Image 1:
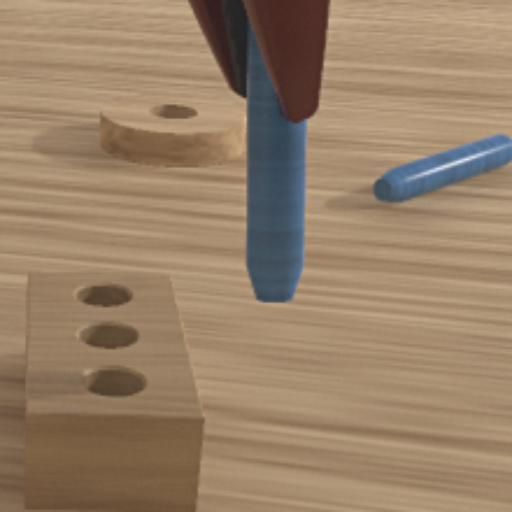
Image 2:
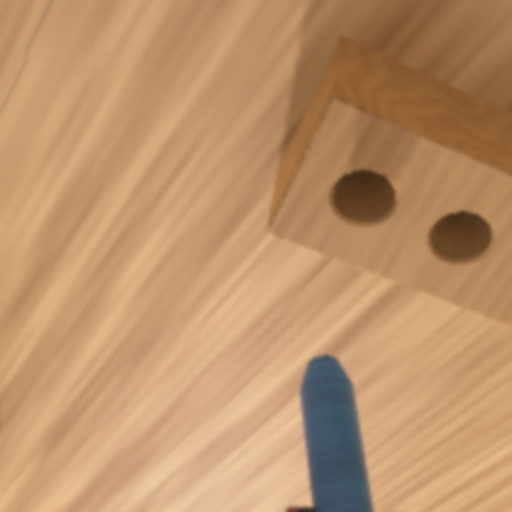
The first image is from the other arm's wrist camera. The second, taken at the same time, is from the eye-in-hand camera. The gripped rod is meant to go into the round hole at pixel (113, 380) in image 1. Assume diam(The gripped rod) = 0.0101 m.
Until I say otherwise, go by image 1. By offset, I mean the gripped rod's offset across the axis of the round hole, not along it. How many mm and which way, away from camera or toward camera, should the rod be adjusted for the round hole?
10 mm toward the camera.
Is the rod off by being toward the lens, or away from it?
Away from the lens, 10 mm.
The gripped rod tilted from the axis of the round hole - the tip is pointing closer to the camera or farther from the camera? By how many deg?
9° closer
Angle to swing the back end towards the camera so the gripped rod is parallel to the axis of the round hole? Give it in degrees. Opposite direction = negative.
9
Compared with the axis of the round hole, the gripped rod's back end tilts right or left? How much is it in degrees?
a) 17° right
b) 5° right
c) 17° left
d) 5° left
d
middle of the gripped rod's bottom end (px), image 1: [274, 298]
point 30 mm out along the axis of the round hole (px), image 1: [122, 223]
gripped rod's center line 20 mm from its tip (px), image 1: [275, 186]
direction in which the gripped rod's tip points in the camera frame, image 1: [0.05, 0.95, 0.30]
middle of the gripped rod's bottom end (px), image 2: [323, 366]
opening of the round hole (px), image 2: [363, 198]
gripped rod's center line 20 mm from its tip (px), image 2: [335, 451]
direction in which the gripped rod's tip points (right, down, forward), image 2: [-0.11, -0.77, 0.63]
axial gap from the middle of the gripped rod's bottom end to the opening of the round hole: 14 mm
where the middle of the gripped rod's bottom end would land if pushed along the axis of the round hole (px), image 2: [329, 314]
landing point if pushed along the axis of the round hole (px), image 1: [266, 369]
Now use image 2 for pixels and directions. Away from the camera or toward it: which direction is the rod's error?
Away from the camera.
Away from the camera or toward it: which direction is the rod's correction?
Toward the camera.
